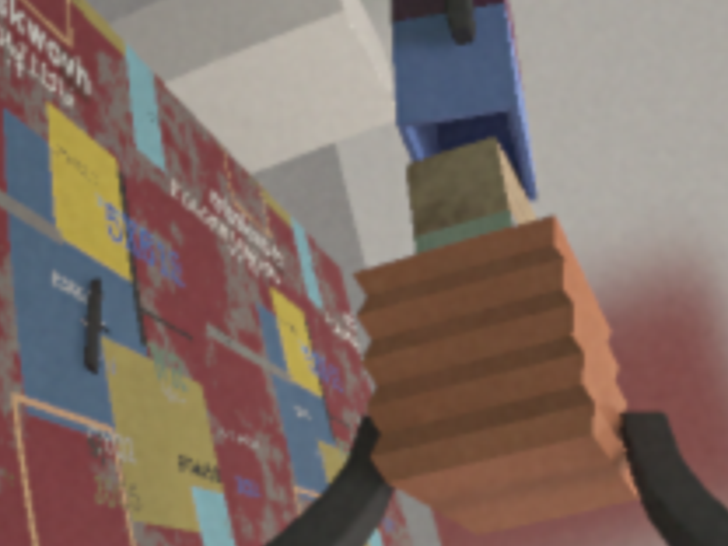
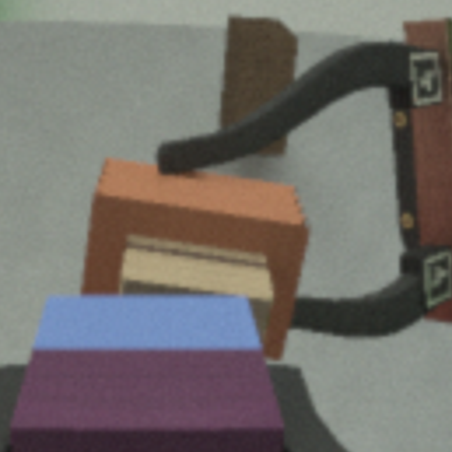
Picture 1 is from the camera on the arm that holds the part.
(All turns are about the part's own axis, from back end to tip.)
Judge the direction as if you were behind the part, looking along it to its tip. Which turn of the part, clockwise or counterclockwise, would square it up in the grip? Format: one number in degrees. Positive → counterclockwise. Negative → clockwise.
-15
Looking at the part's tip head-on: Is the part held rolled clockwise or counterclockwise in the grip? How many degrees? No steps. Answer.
Clockwise, 15°
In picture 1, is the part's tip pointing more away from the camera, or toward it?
Away
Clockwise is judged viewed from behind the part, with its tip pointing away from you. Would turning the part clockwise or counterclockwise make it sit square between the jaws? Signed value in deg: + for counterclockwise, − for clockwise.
-15
